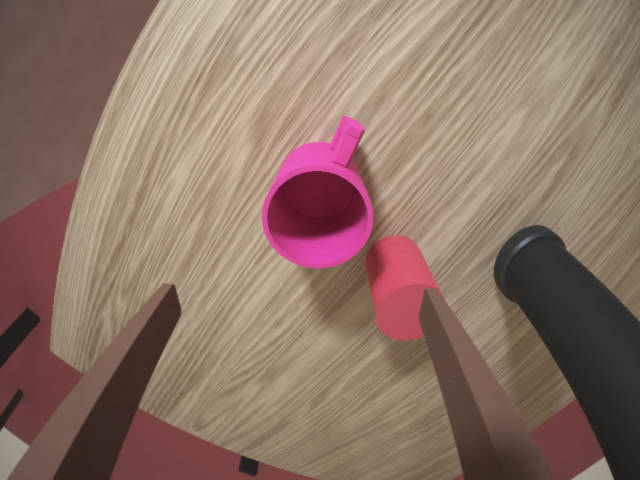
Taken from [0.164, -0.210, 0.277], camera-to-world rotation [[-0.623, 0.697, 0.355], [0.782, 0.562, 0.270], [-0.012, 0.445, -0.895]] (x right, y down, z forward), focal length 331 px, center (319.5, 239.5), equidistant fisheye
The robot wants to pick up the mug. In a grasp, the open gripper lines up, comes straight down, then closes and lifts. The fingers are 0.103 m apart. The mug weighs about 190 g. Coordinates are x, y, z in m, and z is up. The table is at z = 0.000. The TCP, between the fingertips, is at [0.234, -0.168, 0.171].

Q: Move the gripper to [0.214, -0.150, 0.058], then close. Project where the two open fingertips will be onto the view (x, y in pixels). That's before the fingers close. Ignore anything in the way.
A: [273, 198] and [417, 200]

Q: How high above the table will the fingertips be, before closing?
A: 0.058 m

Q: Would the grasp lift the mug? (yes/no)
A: no
